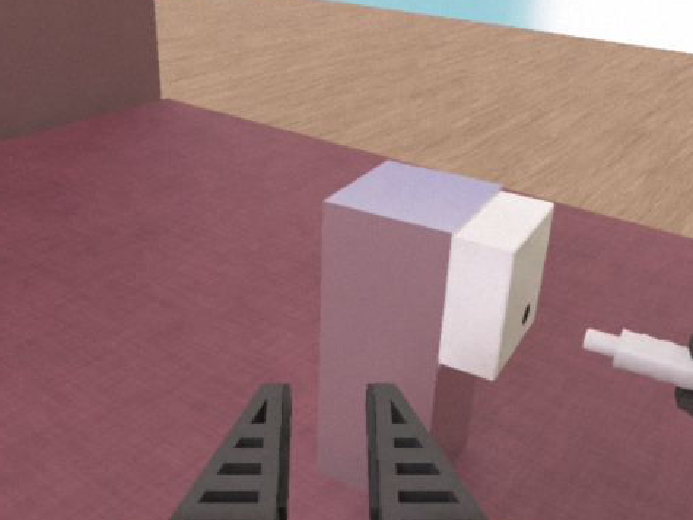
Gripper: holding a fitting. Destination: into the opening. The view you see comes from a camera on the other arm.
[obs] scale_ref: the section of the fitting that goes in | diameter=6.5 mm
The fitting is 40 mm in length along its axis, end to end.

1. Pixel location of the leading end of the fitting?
(585, 338)

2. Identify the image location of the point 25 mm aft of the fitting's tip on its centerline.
(670, 363)

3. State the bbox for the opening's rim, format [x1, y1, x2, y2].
[522, 303, 529, 325]

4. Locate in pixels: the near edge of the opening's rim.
(524, 314)

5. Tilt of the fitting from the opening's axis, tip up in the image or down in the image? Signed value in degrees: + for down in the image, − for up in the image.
0

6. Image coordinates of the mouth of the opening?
(526, 314)

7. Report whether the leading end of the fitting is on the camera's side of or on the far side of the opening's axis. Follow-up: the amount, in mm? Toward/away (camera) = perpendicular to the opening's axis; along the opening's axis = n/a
Hard to tell from this view: probably between 5.0 mm to the camera's side and 6.0 mm to the far side. A closer look or another angle would help.

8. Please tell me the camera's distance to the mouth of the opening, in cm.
25.7 cm

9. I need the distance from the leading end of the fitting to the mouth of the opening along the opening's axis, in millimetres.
20.3 mm

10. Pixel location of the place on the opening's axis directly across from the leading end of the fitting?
(588, 332)

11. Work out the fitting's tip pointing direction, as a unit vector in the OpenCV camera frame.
[-0.86, -0.25, 0.44]
